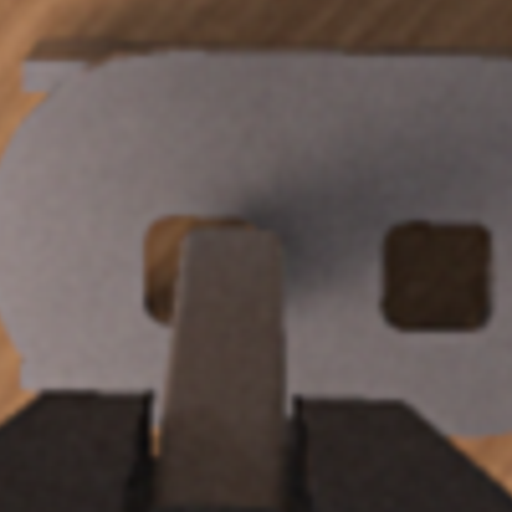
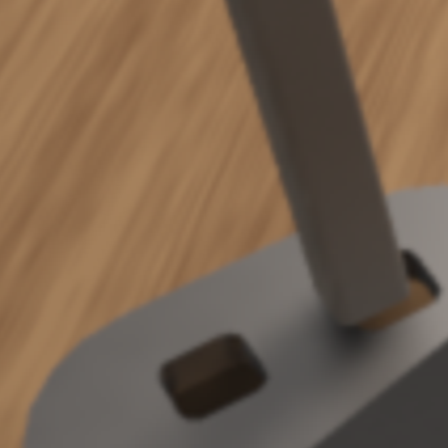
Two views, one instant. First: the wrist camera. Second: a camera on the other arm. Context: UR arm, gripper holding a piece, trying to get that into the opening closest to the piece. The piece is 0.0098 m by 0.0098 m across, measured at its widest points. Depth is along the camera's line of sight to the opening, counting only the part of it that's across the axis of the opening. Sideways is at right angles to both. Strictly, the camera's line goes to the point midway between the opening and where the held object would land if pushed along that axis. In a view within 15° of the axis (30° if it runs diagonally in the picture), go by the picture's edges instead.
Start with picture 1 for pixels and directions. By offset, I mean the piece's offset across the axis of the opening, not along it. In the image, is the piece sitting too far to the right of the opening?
Yes
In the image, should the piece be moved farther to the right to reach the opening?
No
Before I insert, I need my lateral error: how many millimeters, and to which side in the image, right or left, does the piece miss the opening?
3.1 mm, right
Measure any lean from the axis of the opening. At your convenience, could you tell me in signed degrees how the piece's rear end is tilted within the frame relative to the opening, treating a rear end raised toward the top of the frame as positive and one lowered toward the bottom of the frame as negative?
-2°
